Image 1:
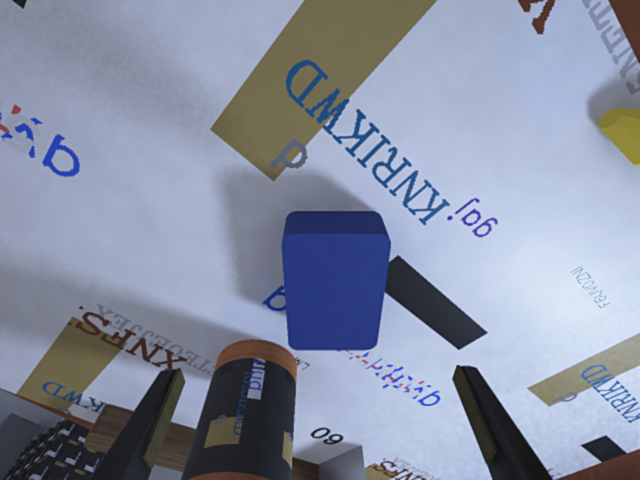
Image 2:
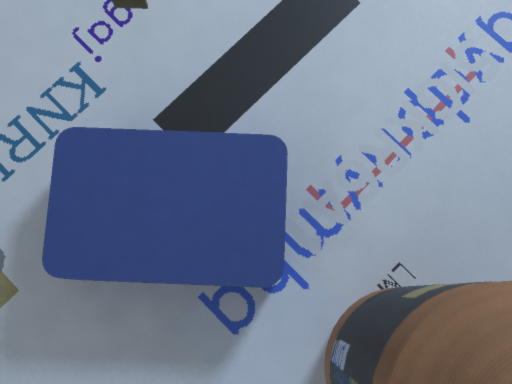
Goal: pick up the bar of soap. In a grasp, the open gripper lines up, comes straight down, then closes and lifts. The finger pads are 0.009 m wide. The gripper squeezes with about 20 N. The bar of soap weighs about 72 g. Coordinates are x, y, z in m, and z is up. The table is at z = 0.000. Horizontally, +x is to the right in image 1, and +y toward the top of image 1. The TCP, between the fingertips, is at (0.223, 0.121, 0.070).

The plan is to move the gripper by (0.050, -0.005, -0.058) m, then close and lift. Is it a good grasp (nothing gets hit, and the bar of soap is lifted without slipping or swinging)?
No

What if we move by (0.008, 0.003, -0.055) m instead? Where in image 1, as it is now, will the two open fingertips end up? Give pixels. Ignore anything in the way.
(234, 279) and (433, 277)

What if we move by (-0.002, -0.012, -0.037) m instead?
(209, 325) and (417, 323)

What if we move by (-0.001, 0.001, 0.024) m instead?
(152, 439) and (478, 434)

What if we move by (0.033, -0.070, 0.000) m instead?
(280, 463) and (489, 460)

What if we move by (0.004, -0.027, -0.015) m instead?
(216, 382) and (439, 380)

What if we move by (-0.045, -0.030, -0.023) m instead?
(121, 374) and (333, 371)

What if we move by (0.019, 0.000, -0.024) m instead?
(244, 326) and (476, 324)
